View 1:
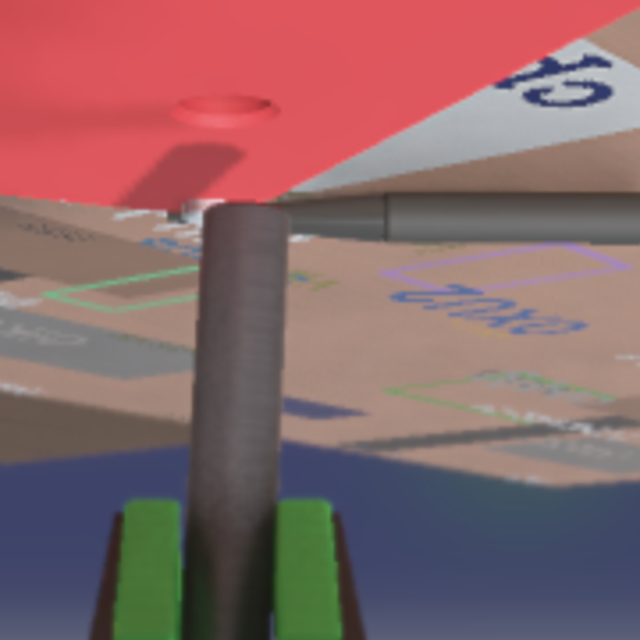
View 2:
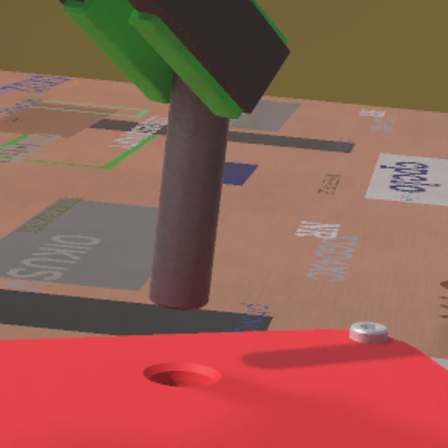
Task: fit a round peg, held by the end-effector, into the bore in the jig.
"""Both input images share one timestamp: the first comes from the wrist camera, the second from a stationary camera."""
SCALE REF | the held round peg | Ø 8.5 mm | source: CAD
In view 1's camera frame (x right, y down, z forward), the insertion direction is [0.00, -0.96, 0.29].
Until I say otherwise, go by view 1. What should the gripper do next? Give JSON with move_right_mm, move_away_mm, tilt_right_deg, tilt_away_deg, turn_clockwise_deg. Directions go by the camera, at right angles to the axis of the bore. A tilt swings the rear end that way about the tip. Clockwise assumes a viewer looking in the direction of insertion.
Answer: {"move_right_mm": -2.1, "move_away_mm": -0.1, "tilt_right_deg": 3, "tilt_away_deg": 0, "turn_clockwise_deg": 0}
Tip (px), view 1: (246, 210)
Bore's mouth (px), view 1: (224, 111)
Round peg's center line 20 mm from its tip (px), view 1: (236, 418)
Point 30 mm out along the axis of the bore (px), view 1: (224, 418)
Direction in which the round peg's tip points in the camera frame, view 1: [0.05, -0.95, 0.29]
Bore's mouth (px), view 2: (182, 374)
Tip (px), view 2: (178, 301)
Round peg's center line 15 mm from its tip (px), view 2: (190, 198)
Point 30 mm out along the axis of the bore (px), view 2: (198, 164)
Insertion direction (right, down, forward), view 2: [-0.09, 0.99, 0.11]
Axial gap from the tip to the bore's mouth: 10 mm
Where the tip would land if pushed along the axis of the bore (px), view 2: (173, 370)
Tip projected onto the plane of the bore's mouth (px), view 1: (246, 111)
